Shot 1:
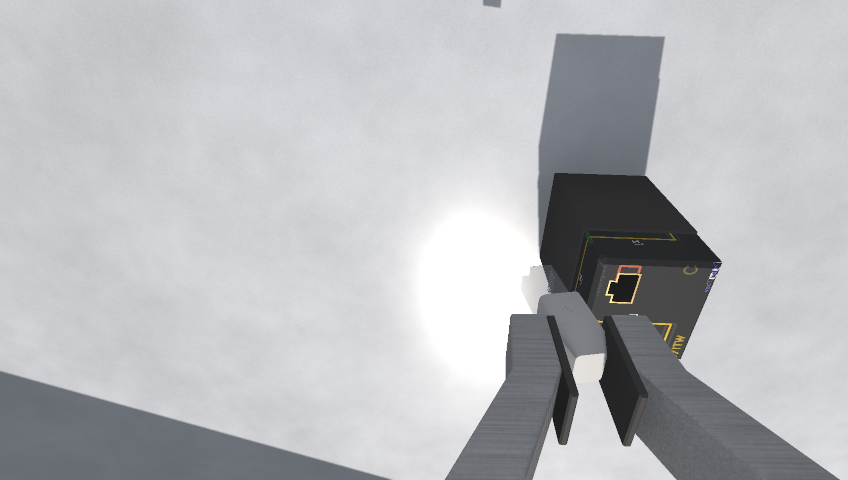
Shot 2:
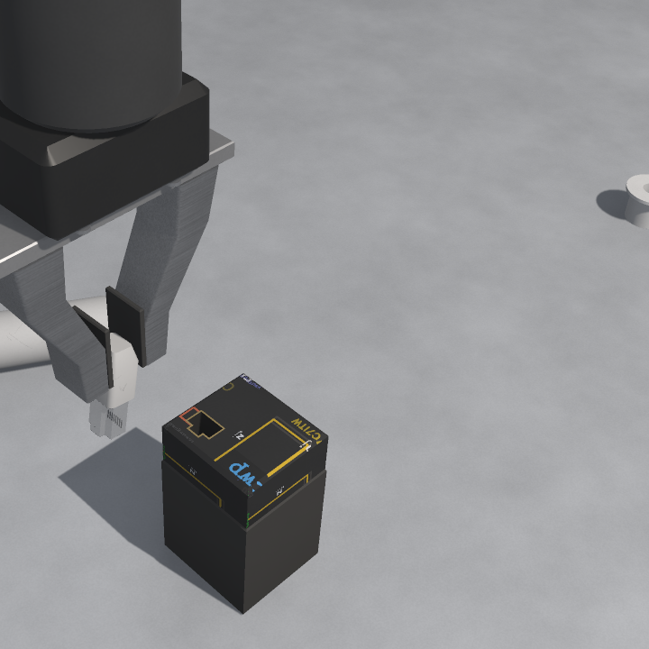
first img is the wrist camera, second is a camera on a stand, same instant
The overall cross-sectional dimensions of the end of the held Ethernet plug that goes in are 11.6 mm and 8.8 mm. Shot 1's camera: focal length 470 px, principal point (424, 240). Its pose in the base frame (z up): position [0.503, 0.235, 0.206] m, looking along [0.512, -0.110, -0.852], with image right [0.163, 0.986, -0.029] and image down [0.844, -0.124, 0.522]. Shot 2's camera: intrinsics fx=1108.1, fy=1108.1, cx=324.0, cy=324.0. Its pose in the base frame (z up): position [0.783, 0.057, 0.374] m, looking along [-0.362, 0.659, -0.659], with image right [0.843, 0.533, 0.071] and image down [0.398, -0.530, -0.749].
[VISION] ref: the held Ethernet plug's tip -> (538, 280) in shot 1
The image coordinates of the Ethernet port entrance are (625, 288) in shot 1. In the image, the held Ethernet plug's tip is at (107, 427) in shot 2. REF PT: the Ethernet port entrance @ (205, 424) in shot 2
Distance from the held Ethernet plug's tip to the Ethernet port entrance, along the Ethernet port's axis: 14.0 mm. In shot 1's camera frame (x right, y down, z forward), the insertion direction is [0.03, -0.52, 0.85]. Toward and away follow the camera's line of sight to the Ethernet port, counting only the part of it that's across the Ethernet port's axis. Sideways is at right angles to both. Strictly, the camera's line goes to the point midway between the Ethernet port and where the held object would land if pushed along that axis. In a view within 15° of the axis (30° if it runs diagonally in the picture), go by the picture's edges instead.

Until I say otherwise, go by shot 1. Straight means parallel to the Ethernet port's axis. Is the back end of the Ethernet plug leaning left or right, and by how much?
Right, 8.3°
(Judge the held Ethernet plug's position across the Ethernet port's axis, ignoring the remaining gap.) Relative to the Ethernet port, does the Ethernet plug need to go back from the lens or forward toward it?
Back from the lens, 27.6 mm.
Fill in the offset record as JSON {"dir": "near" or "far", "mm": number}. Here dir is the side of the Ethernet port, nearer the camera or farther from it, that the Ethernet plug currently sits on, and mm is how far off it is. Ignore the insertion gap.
{"dir": "near", "mm": 27.6}
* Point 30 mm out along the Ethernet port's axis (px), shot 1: (659, 350)
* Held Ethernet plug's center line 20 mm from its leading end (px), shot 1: (562, 323)
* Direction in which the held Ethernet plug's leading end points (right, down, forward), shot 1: [-0.13, -0.51, 0.85]
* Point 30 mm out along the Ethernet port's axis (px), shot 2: (205, 365)
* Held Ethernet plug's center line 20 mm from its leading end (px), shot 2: (110, 382)
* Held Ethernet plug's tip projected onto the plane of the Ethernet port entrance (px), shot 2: (109, 454)
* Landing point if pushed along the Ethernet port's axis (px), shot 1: (530, 255)
